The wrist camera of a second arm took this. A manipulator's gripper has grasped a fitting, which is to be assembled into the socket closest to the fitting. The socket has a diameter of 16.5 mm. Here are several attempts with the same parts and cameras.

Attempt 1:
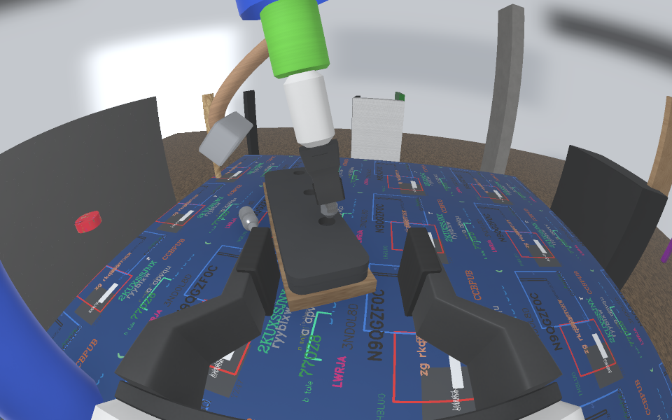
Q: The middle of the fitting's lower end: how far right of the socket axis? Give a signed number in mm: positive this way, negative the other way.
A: 2.7
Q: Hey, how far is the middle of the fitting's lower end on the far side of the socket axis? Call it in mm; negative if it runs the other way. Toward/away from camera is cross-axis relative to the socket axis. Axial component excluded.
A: 8.8
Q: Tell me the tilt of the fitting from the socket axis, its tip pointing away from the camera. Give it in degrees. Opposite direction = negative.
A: 1
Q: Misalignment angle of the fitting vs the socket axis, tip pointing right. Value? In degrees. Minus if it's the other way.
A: 2
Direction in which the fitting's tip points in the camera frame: [0.02, 0.86, 0.52]

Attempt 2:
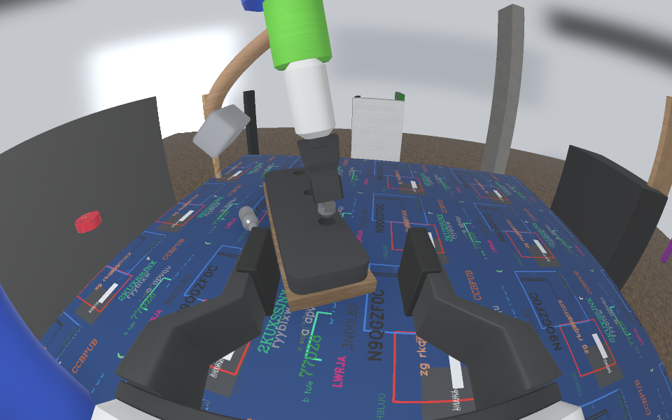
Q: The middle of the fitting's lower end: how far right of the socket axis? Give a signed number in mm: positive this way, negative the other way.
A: 0.0
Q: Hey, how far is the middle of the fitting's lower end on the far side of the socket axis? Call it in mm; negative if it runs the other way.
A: 0.0
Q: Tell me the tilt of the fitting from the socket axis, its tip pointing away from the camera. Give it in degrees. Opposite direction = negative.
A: 0
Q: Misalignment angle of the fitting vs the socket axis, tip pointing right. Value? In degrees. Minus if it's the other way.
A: 0
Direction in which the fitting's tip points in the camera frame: [-0.01, 0.87, 0.50]

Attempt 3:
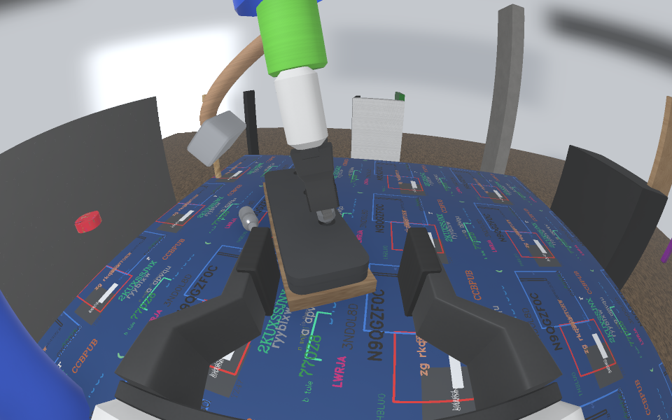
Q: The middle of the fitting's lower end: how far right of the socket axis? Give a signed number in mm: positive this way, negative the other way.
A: 1.1
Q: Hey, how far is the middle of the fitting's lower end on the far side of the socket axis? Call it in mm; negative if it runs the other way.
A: -1.5
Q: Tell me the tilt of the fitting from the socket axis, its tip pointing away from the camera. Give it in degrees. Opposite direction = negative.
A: 7
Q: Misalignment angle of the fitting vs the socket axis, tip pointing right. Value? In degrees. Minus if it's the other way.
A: 11
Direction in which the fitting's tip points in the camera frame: [0.17, 0.79, 0.59]

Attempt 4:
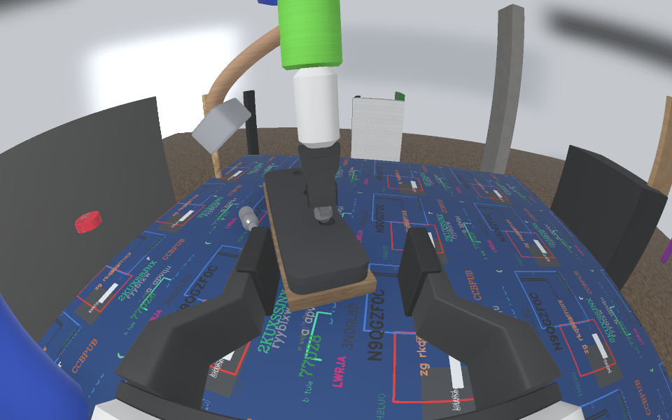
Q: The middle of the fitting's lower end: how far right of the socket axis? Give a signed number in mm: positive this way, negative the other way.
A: -2.1
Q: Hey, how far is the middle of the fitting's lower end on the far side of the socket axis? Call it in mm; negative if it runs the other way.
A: -3.0
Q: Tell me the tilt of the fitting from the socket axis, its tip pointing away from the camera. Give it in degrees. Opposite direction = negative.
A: -2
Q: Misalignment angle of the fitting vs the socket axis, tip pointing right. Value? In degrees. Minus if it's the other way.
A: 7
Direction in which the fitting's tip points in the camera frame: [0.11, 0.88, 0.46]

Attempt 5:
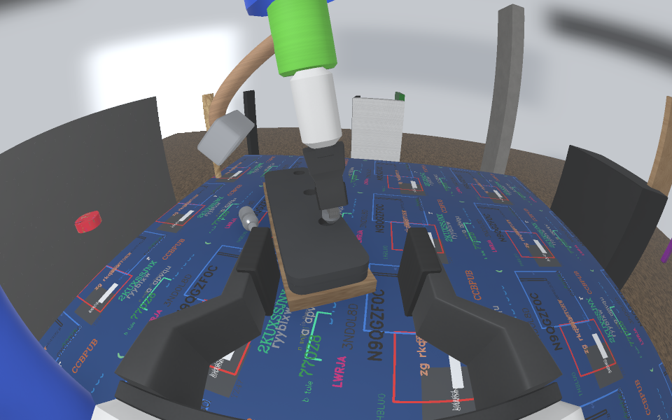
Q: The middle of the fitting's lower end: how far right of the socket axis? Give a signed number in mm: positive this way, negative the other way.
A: 3.8
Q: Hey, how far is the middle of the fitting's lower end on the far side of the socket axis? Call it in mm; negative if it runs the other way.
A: -1.4
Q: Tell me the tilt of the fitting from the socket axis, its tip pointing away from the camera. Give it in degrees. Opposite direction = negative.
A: 0
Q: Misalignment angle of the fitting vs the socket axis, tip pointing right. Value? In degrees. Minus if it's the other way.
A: 0
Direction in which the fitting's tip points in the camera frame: [-0.01, 0.87, 0.50]
